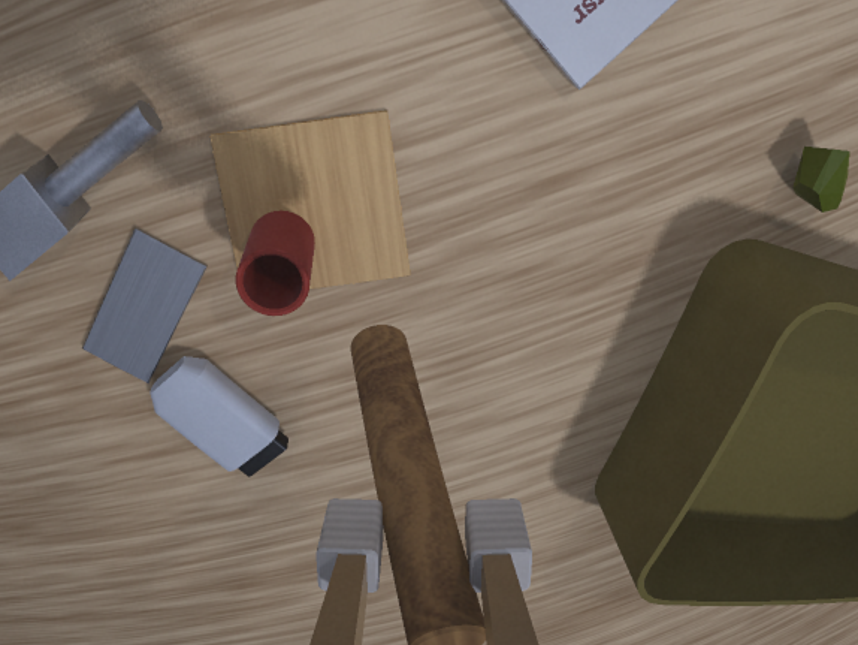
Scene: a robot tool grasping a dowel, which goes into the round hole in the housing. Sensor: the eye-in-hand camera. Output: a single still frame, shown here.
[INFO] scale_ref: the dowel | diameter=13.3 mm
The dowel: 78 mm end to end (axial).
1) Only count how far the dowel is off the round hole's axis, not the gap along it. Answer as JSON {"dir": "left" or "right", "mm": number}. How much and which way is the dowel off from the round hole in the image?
{"dir": "right", "mm": 27.9}

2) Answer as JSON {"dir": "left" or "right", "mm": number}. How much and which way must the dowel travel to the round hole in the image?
{"dir": "left", "mm": 27.9}

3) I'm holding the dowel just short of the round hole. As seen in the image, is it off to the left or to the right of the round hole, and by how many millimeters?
To the right, 27.9 mm

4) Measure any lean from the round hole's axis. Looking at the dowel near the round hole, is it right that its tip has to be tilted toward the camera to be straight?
No

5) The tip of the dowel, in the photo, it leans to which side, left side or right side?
left
